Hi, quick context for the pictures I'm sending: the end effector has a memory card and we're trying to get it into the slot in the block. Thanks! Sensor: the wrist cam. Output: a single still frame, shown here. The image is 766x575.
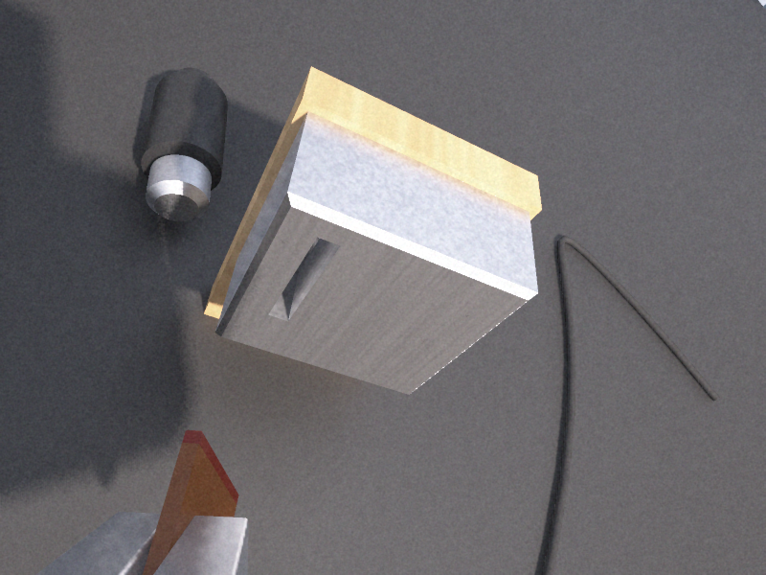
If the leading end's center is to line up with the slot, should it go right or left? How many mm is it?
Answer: Right, 6.6 mm
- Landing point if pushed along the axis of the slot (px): (265, 272)
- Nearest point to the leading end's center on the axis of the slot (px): (261, 474)
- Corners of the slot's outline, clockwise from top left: (317, 237), (340, 246), (288, 321), (268, 314)

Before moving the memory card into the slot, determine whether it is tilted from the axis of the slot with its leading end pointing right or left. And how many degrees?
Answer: 0°

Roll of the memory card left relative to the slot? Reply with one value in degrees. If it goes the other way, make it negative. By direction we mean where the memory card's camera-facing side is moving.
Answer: 26
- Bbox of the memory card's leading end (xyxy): [186, 429, 239, 493]
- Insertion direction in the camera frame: [0.08, -0.79, 0.61]
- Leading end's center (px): (215, 465)
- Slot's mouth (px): (301, 283)
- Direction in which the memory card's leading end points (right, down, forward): [0.08, -0.79, 0.61]

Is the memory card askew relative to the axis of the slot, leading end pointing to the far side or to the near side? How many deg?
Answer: 0°
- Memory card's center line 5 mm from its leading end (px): (206, 501)
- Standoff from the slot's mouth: 34.7 mm
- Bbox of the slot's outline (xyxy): [268, 237, 340, 321]
